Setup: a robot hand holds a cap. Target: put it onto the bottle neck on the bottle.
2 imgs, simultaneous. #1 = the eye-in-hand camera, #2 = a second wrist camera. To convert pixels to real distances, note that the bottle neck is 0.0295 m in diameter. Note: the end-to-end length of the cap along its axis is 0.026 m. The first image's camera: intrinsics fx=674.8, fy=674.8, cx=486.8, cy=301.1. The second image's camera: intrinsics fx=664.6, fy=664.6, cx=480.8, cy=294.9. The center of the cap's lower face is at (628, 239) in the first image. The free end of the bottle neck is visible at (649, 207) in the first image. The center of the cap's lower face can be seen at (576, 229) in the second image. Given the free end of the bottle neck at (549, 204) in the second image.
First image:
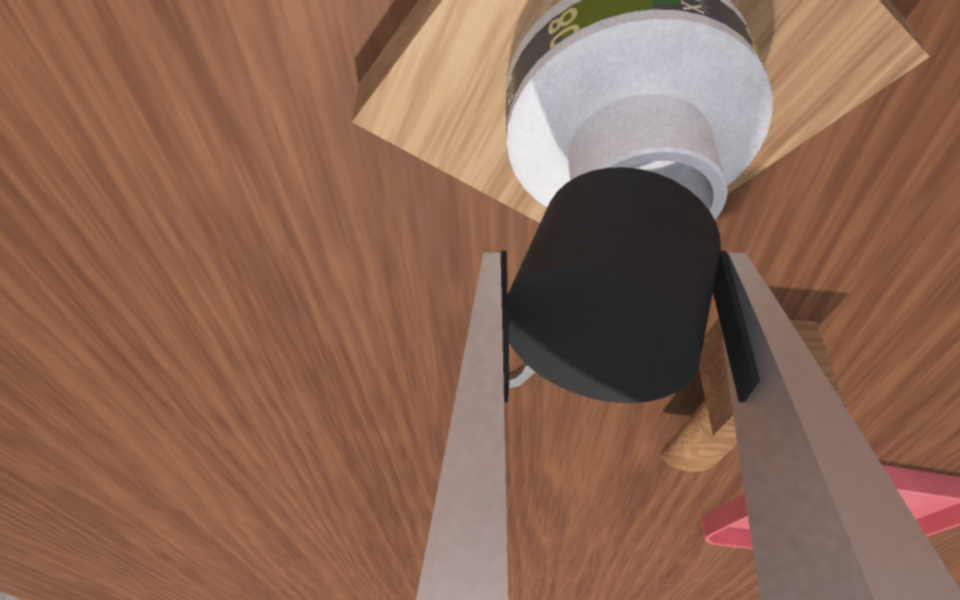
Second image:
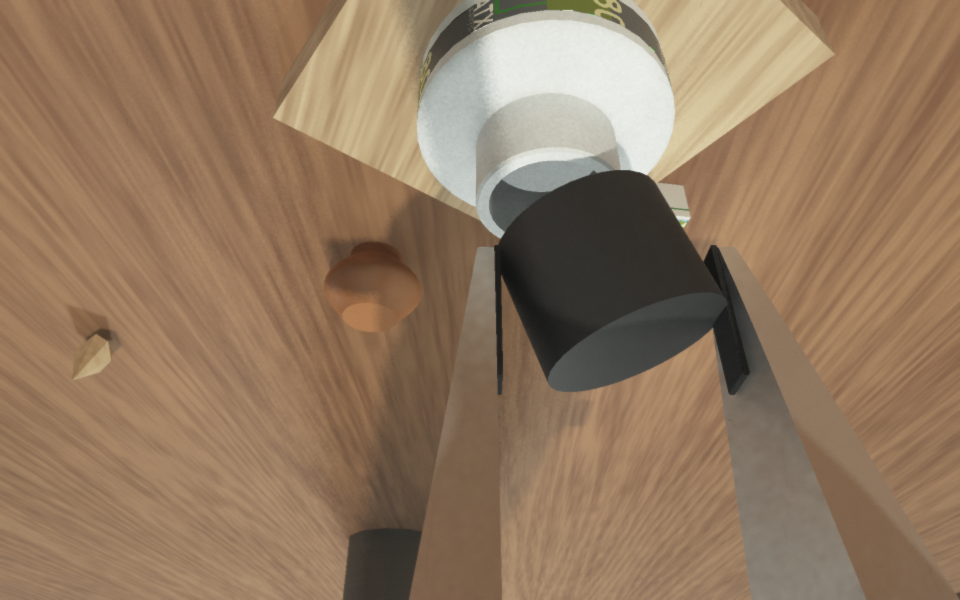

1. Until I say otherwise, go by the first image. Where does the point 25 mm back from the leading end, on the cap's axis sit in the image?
(597, 336)
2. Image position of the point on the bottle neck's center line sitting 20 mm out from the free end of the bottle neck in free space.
(665, 289)
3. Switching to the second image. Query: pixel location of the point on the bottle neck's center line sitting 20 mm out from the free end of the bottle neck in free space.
(555, 287)
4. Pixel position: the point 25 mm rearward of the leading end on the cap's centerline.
(634, 341)
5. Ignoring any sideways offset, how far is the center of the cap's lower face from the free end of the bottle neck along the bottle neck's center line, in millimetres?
7.3 mm
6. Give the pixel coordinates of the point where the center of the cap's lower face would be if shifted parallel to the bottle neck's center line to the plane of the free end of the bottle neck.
(573, 201)
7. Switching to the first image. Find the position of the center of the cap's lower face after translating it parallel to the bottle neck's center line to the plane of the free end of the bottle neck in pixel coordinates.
(624, 211)
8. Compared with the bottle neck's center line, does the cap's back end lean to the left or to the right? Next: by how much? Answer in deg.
left, 17°
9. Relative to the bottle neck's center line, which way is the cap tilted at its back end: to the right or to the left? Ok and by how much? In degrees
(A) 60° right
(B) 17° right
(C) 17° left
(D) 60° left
C
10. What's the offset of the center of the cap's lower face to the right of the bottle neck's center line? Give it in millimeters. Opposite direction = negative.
-4.8
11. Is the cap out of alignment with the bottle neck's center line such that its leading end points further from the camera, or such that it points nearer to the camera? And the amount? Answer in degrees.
further, 11°
